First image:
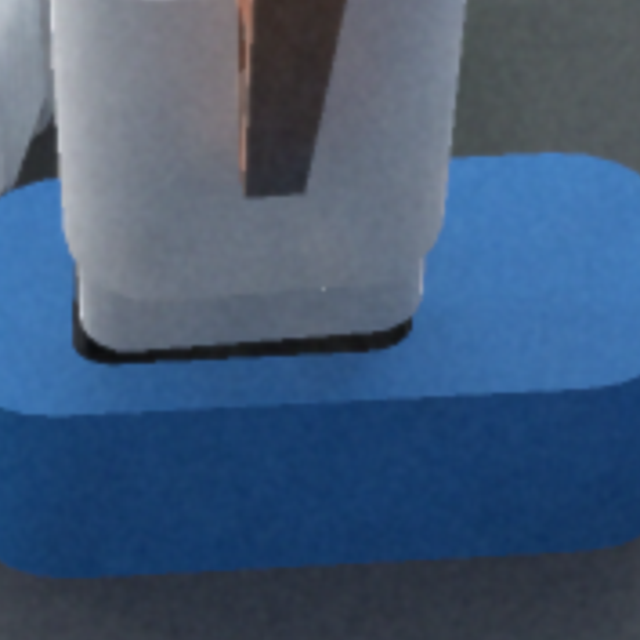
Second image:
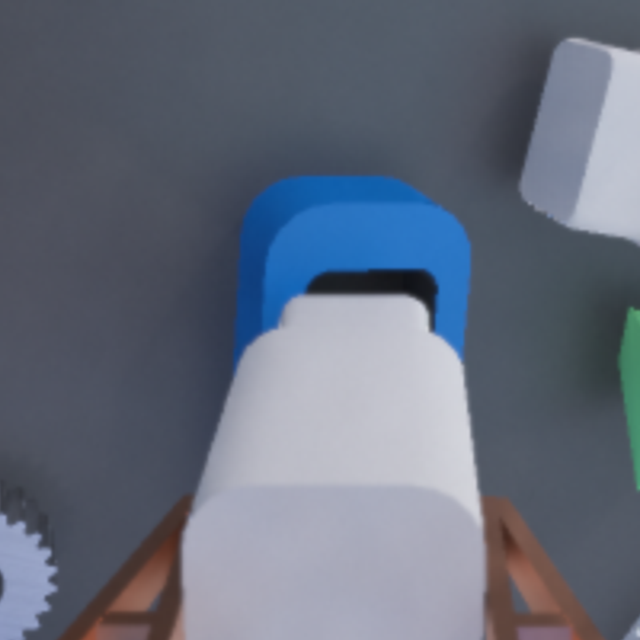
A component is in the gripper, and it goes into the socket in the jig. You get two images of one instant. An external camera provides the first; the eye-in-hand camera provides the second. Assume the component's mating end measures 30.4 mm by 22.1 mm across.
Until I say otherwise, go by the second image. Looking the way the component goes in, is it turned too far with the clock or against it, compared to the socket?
Against it

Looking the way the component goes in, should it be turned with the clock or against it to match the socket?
With it

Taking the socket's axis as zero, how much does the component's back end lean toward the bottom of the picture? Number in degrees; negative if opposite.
1.3

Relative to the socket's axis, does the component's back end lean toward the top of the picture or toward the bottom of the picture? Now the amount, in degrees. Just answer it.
1.3° down

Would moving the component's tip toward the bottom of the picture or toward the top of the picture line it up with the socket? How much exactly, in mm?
0 mm

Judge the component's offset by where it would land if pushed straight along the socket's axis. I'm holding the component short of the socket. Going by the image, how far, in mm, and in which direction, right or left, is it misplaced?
5 mm, left

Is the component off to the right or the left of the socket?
It's off to the left.
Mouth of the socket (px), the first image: (241, 278)
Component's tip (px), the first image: (243, 240)
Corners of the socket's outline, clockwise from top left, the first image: (77, 211), (401, 194), (415, 349), (70, 367)
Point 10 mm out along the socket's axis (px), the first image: (236, 190)
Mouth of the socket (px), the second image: (367, 360)
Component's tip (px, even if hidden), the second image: (354, 384)
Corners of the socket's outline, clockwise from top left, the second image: (305, 271), (440, 267), (424, 444), (293, 455)
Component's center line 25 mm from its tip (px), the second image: (347, 466)
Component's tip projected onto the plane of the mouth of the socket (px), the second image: (340, 365)
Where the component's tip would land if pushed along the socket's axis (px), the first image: (247, 309)
